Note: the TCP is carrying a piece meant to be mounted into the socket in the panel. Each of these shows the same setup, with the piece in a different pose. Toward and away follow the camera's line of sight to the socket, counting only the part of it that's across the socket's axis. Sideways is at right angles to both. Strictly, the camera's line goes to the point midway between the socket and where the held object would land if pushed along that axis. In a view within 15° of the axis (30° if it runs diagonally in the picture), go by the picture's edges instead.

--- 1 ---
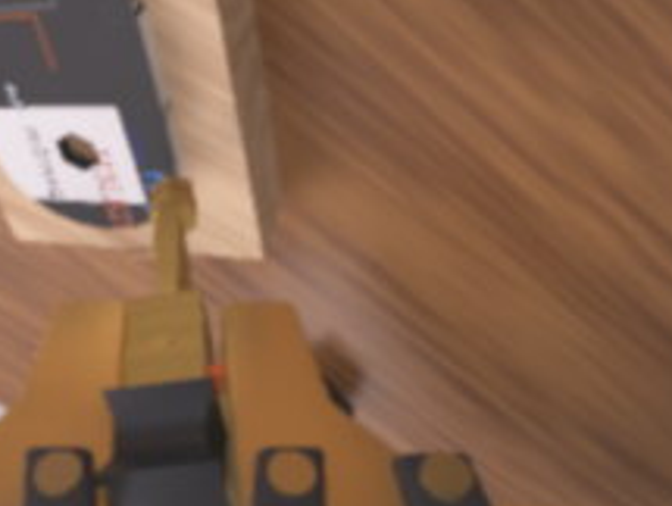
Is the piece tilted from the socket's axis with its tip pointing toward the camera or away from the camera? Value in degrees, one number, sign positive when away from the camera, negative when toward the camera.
16
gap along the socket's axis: 0.39 cm

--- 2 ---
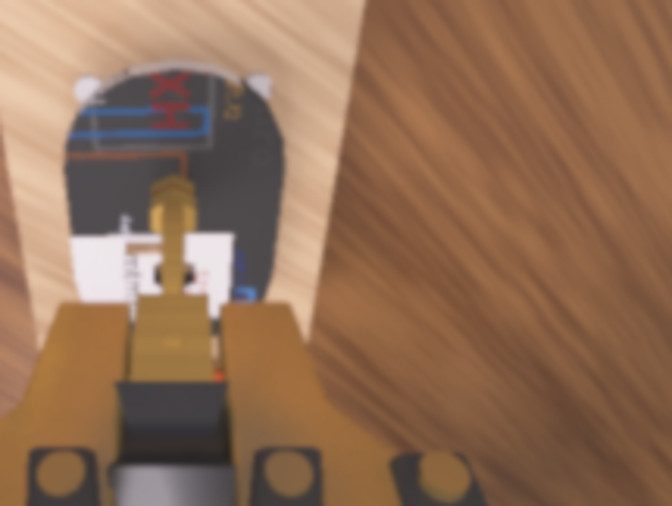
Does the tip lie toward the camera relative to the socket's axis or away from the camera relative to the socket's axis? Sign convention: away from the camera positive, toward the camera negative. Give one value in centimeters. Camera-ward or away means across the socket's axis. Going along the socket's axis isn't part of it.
-2.07
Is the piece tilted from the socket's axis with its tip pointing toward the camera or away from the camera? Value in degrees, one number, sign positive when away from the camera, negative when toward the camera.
0
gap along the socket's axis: 0.11 cm

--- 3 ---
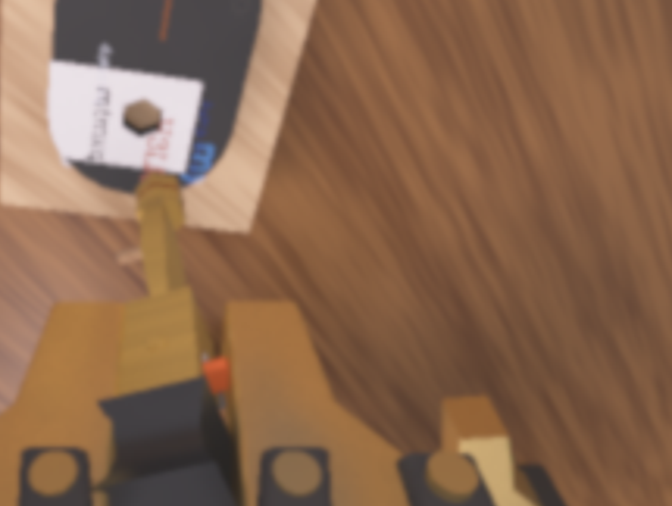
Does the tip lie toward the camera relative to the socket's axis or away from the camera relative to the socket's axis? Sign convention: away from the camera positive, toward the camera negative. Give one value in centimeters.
0.05
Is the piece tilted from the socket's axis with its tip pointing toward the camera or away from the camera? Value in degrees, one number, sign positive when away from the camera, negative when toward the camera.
-1
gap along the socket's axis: 2.65 cm

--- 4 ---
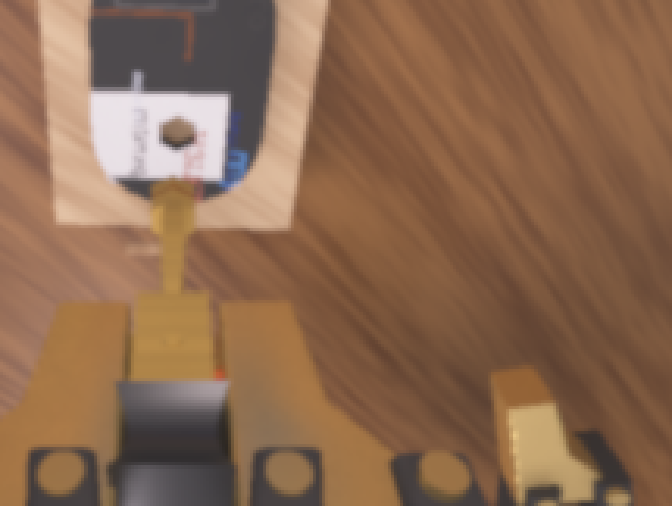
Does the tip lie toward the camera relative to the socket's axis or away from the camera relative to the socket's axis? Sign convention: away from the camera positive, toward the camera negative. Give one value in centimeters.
-0.68
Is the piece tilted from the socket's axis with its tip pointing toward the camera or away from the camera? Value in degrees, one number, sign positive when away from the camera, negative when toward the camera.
0
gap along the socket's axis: 3.53 cm

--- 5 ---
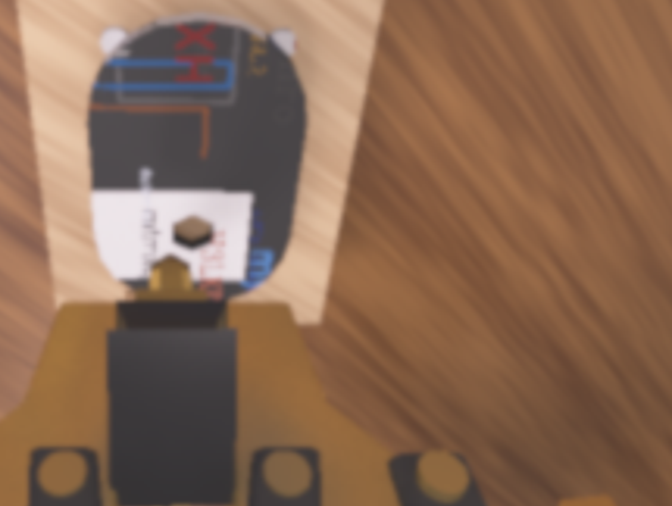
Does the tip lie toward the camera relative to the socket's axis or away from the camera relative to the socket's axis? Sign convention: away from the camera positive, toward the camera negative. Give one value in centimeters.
0.16
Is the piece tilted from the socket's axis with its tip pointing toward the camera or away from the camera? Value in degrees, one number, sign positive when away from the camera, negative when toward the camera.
28
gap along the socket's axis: 1.05 cm

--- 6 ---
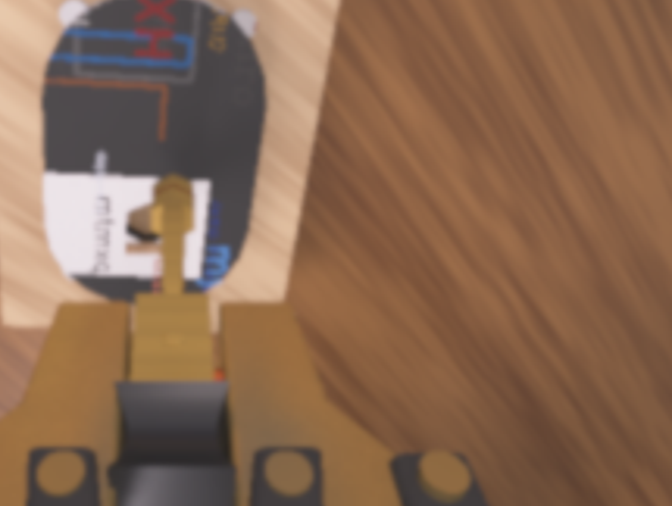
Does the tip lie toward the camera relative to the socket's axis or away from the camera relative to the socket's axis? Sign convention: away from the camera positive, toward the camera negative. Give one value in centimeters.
-0.96
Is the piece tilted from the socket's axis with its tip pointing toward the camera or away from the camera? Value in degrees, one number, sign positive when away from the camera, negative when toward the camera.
-6
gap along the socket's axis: 0.51 cm

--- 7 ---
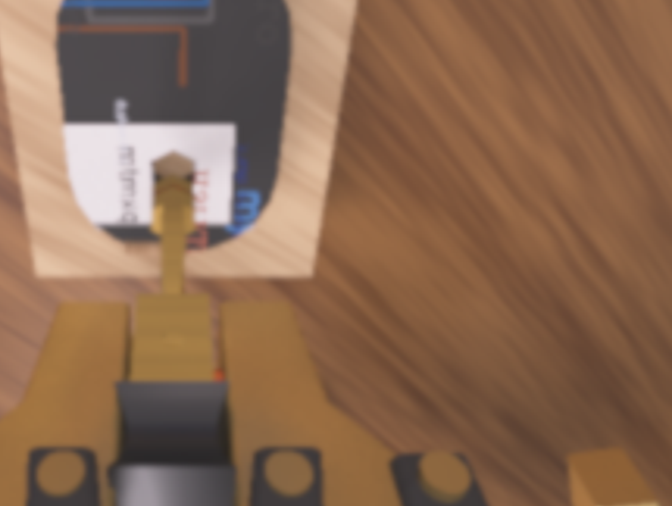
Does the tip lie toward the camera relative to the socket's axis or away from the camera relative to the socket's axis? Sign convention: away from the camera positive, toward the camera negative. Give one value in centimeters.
0.00
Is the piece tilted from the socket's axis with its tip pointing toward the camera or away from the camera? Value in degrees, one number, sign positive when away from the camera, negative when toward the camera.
0
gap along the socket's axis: 0.71 cm

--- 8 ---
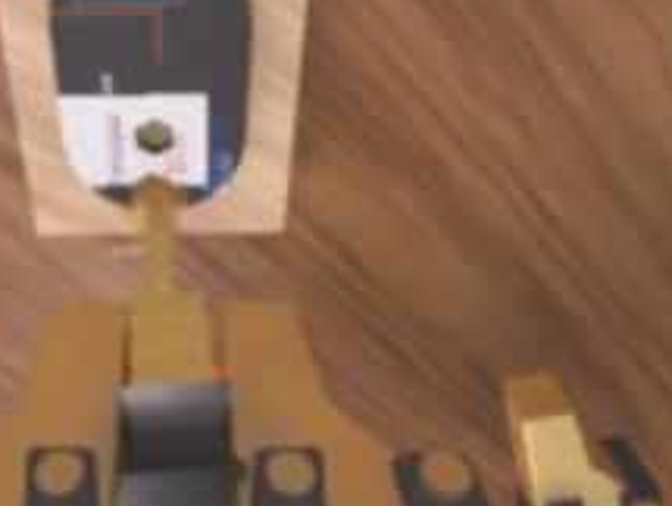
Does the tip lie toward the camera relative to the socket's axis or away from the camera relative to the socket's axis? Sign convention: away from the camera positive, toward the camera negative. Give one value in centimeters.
-0.42
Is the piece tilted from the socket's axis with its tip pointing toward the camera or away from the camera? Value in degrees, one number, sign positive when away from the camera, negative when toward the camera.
0
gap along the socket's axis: 2.64 cm
